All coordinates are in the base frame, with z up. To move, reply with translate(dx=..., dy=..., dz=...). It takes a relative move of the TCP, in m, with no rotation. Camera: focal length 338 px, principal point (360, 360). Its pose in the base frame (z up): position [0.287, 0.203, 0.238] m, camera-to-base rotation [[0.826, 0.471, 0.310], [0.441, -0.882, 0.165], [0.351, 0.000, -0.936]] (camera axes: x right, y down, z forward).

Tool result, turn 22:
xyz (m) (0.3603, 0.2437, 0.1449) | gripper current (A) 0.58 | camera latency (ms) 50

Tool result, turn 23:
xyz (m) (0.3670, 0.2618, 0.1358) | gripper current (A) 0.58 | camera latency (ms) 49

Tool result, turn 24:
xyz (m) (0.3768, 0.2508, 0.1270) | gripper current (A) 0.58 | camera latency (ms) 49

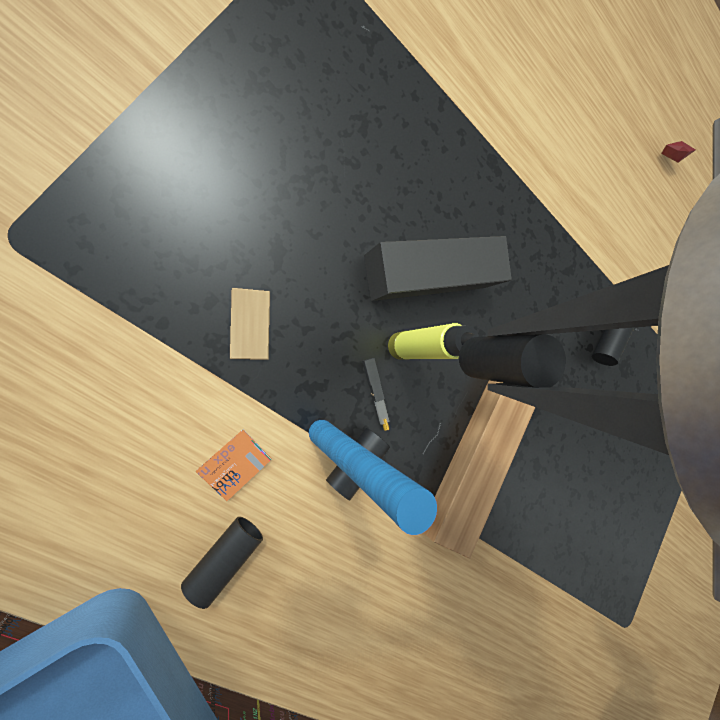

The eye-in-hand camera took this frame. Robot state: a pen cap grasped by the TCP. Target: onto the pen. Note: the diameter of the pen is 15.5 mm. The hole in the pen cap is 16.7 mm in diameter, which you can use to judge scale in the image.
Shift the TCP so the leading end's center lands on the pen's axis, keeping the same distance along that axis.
translate(dx=-0.0037, dy=0.0075, dz=0.0000)

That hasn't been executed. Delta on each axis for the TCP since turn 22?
(0.0165, 0.0071, -0.0179)

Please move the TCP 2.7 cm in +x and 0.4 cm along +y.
translate(dx=0.0270, dy=0.0040, dz=0.0000)
